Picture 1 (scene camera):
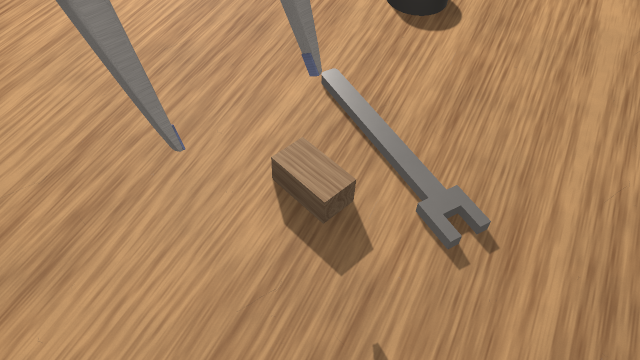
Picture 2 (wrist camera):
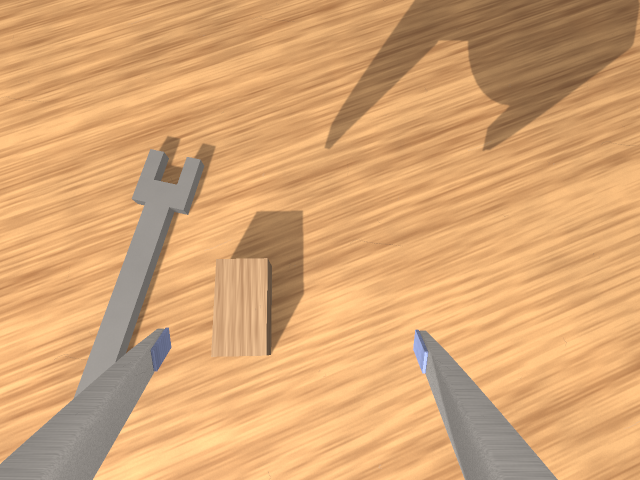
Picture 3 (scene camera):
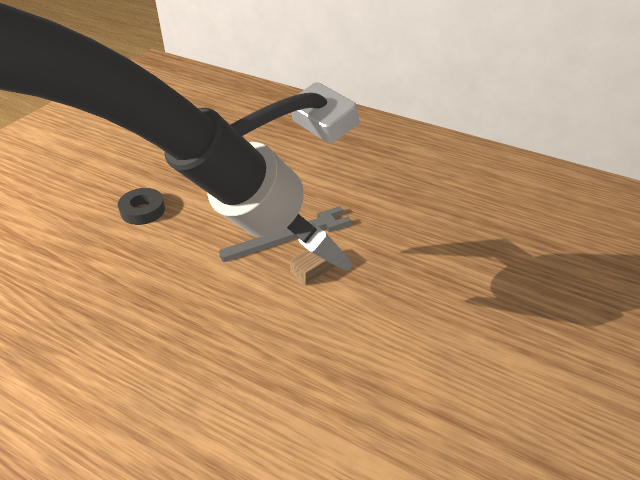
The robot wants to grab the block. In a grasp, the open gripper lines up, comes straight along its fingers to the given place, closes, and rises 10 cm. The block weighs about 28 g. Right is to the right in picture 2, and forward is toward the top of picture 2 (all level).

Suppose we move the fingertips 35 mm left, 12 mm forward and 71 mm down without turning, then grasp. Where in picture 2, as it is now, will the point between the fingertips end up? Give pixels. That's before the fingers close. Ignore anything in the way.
[241, 320]

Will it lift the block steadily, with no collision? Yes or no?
Yes
